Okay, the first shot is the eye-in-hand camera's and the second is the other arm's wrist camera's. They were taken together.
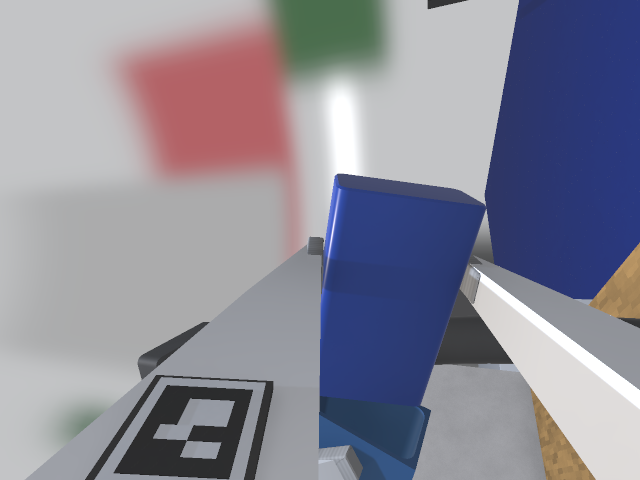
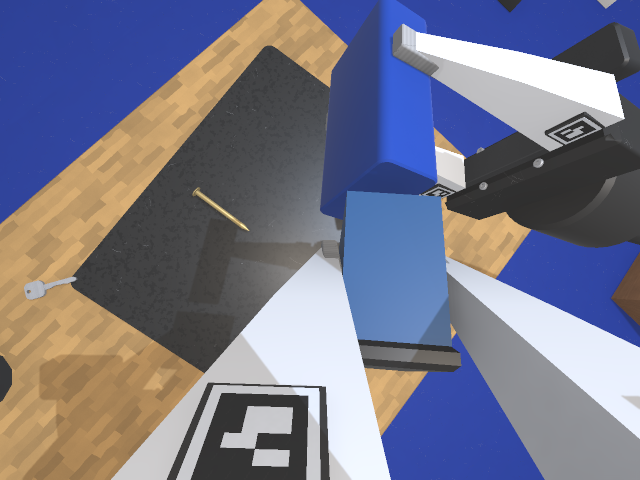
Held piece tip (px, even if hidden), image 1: [361, 377]
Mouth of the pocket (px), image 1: [363, 405]
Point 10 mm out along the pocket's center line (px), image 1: [367, 388]
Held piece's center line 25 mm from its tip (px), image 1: [371, 332]
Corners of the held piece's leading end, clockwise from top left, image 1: [309, 352], [407, 363], [421, 407], [307, 394]
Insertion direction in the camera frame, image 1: [-0.13, 0.92, 0.37]
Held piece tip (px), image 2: [372, 199]
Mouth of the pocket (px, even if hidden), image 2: [380, 226]
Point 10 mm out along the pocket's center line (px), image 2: [380, 205]
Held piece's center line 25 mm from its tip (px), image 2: [373, 149]
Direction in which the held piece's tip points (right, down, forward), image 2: [-0.07, 0.92, -0.37]
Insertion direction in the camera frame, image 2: [-0.07, 0.92, -0.37]
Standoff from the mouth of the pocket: 10.1 mm
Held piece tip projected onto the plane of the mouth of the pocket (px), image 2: [372, 221]
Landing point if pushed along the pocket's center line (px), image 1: [357, 394]

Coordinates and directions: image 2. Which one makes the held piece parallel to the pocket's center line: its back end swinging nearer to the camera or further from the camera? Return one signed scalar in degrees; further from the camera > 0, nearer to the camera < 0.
0

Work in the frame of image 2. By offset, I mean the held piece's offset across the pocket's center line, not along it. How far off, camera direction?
5.1 mm too close to the camera.

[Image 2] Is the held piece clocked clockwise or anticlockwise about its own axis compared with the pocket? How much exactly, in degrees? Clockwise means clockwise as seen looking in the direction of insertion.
28° anticlockwise

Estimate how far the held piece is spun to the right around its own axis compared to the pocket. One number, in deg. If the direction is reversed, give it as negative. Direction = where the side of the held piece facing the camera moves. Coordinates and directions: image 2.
+28

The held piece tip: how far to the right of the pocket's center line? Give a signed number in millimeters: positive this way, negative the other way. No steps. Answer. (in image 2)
-3.3

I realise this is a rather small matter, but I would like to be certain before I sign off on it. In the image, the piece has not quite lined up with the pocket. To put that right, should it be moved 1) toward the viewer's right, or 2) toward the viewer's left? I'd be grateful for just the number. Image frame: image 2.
1

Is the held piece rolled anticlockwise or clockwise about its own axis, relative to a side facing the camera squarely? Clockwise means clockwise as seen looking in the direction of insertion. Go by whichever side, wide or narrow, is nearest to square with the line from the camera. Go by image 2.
Anticlockwise

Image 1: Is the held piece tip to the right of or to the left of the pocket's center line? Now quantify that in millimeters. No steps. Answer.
3.7 mm left

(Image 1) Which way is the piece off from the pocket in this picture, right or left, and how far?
Left, 3.7 mm
